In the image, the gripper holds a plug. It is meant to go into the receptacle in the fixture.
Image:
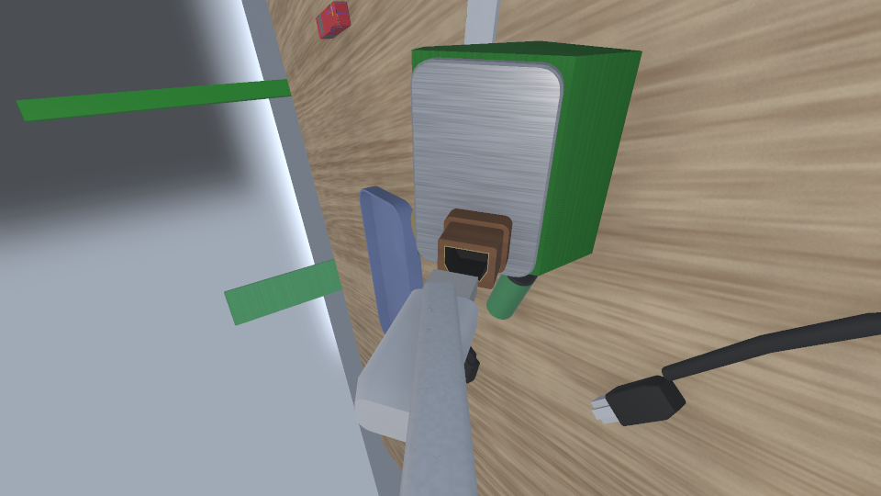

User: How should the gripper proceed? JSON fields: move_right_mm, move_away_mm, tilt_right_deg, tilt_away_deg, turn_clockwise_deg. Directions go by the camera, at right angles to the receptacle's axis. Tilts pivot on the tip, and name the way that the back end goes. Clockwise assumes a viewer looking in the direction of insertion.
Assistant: {"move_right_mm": 0.0, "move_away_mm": 0.0, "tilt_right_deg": 0, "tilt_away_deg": 0, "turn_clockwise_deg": 0}

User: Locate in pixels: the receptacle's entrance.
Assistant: [465, 264]

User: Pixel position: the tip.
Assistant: [455, 286]

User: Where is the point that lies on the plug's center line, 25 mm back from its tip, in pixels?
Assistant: [431, 337]

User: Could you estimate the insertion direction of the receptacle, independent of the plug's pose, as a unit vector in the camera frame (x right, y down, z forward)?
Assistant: [0.30, -0.51, 0.81]

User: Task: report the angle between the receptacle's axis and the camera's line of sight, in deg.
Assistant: 36 degrees

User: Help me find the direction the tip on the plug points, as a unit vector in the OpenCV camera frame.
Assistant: [0.30, -0.50, 0.81]

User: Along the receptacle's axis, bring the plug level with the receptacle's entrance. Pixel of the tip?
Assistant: [465, 264]

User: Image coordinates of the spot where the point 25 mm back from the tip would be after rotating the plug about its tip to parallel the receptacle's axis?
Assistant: [431, 337]

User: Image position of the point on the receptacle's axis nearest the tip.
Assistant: [455, 286]
